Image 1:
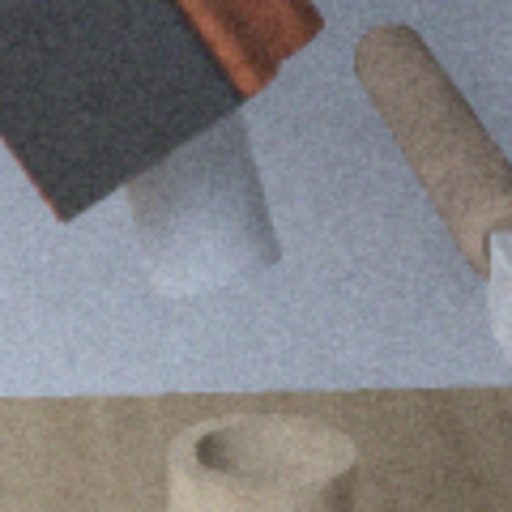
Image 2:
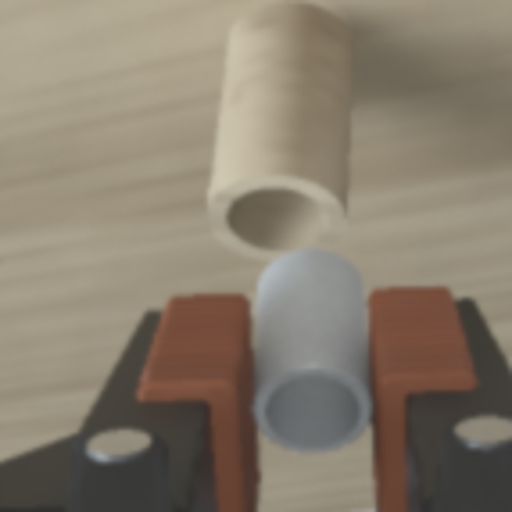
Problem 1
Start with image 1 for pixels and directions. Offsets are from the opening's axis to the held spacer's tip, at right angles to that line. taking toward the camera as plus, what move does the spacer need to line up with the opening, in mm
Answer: +5.7 mm
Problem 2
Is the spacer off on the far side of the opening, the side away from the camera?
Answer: Yes
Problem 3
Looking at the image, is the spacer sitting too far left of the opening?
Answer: Yes
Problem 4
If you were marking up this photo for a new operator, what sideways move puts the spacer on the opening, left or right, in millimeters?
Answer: Right, 3.9 mm
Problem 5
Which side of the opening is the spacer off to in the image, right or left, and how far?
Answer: Left, 3.9 mm
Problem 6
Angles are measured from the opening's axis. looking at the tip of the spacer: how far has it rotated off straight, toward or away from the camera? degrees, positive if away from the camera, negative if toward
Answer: -7.7°
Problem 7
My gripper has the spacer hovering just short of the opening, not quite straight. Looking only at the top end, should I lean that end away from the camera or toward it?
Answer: Toward the camera.
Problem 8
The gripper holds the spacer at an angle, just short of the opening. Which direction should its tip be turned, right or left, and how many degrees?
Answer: Left, 16.2 degrees
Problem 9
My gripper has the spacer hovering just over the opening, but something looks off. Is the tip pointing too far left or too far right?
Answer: Too far right.
